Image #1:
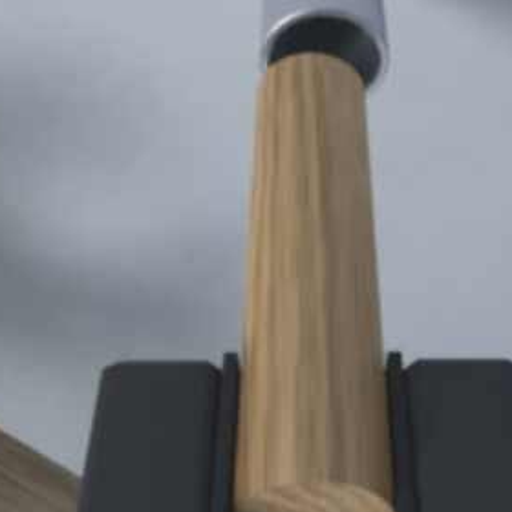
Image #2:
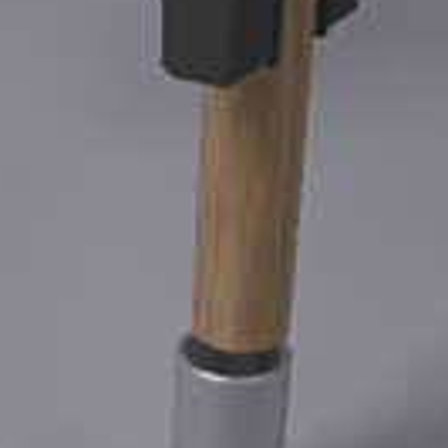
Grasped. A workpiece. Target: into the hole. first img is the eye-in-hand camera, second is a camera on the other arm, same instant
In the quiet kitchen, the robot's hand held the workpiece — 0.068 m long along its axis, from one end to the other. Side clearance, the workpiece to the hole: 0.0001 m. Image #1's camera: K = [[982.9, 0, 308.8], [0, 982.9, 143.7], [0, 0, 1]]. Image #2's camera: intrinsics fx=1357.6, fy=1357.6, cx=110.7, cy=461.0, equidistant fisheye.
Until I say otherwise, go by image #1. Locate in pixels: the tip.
[310, 96]
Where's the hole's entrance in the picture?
[324, 62]
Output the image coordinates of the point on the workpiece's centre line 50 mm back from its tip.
[312, 374]
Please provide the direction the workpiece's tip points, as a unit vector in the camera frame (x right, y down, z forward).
[0.00, -0.67, 0.74]
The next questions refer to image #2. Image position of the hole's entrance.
[234, 349]
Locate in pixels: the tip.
[240, 327]
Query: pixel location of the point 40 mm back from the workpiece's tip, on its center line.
[254, 102]
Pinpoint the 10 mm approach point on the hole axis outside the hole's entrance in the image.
[237, 298]
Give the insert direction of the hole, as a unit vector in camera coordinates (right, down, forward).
[-0.01, 0.82, 0.58]
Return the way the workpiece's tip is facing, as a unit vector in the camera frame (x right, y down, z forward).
[-0.01, 0.82, 0.58]
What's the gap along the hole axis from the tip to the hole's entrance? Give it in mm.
6.0 mm
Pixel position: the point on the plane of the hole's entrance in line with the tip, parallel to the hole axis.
[238, 357]
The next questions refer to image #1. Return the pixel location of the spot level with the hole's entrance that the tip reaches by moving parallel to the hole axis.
[310, 72]
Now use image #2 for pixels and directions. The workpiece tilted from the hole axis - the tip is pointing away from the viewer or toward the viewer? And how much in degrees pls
0°
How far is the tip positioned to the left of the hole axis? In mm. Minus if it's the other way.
-0.8
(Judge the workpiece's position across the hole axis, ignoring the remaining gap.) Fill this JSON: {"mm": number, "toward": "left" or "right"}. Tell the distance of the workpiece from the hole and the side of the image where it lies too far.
{"mm": 0.8, "toward": "right"}
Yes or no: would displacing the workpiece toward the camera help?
No
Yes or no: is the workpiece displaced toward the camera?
Yes
